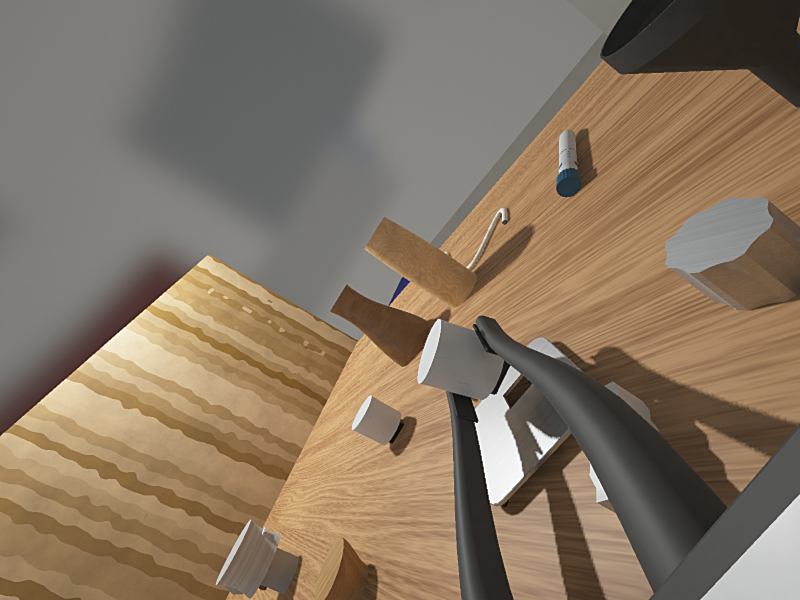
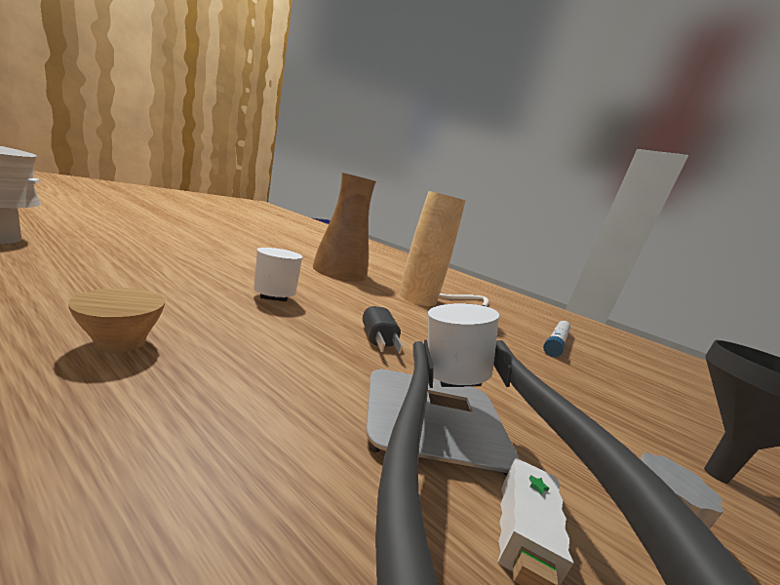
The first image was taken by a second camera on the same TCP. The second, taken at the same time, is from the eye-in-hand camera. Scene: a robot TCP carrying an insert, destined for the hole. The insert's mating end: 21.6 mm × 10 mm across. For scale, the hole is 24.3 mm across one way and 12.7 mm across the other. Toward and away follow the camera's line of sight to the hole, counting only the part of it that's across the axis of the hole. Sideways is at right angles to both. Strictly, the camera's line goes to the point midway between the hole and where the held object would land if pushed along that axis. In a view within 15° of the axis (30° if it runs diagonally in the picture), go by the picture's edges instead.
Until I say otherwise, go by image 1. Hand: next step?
Tilt the insert's back end 14° toward the top of the picture and 4° to the near side, pivoting on its tip. Shift the insert 1 mm to the far side. Then push it straight in.
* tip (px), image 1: [501, 372]
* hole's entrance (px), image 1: [520, 385]
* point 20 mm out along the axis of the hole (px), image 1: [490, 367]
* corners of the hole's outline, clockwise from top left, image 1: [530, 362], [540, 374], [510, 409], [502, 395]
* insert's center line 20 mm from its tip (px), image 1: [465, 362]
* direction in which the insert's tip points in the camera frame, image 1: [0.95, 0.29, 0.09]
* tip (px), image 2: [459, 381]
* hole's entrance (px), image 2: [449, 400]
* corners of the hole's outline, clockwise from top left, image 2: [427, 389], [467, 397], [473, 412], [430, 403]
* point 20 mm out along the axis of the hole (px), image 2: [460, 370]
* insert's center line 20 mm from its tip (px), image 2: [461, 348]
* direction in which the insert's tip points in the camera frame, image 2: [0.02, 0.95, 0.31]
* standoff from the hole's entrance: 14 mm
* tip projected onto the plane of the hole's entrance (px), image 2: [451, 402]
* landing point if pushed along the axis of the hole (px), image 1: [522, 385]
